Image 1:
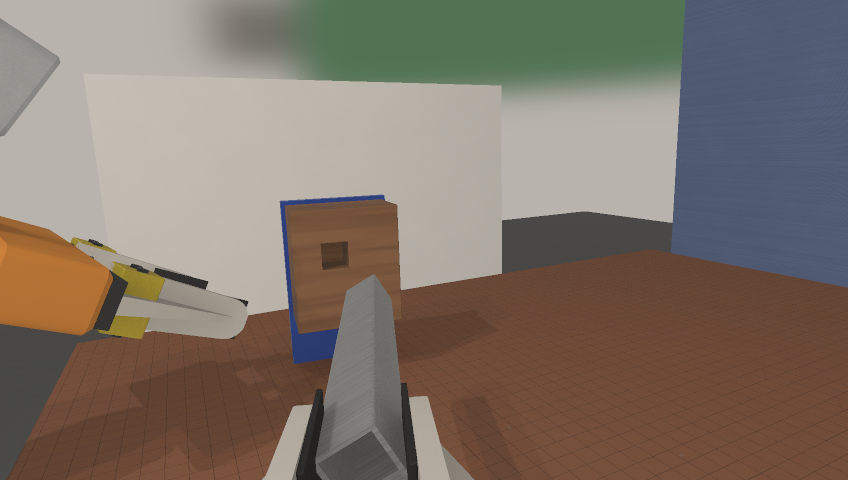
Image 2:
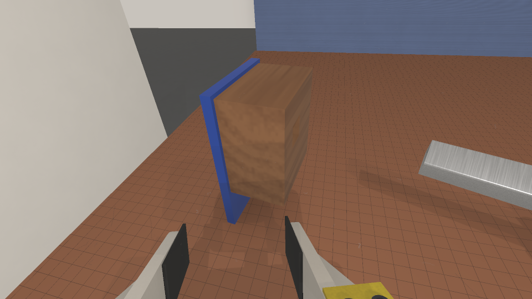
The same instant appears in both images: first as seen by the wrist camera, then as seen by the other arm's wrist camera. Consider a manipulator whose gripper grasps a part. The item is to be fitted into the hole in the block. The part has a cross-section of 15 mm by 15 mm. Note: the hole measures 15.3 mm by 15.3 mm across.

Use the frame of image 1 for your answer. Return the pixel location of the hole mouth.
(335, 255)

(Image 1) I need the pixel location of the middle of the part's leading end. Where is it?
(369, 296)

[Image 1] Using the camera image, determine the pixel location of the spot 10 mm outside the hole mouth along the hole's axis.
(338, 259)

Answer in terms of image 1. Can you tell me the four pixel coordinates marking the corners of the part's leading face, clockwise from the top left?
(345, 291), (374, 273), (392, 301), (363, 318)

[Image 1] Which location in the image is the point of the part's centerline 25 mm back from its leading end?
(368, 314)

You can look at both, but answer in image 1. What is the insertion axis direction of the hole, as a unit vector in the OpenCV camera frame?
[-0.32, -0.16, 0.93]

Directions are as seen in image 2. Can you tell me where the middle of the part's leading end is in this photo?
(425, 157)

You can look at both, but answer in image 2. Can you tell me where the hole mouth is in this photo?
(296, 131)

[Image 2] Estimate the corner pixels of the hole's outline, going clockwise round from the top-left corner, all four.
(299, 114), (298, 135), (292, 148), (292, 126)

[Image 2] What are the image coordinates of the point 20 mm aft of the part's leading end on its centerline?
(470, 170)

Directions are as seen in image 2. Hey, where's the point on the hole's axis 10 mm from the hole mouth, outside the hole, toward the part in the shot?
(312, 134)

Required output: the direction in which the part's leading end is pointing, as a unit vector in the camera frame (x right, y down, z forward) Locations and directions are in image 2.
[-0.82, -0.31, 0.48]

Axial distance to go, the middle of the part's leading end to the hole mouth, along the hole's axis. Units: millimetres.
71 mm

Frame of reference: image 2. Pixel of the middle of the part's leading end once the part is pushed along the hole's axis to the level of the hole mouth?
(297, 135)

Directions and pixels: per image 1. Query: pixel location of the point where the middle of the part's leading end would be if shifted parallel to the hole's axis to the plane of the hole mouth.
(341, 263)

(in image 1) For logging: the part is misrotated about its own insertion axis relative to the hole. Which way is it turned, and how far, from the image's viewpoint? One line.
counterclockwise 29 degrees

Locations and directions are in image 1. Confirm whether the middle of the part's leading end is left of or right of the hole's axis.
right

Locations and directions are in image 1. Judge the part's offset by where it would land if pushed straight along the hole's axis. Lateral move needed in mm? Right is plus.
-4 mm

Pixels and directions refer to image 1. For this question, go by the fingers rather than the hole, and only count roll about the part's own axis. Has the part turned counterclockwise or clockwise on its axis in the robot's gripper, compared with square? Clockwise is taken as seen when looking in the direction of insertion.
counterclockwise

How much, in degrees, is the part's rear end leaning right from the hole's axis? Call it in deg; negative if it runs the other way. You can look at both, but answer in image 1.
-13

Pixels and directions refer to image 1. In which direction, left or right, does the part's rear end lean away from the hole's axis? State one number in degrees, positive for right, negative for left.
-13

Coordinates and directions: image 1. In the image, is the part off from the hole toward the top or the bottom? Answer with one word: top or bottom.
bottom

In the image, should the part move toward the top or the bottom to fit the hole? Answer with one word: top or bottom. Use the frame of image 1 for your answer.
top

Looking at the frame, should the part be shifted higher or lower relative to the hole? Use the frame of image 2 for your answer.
Higher
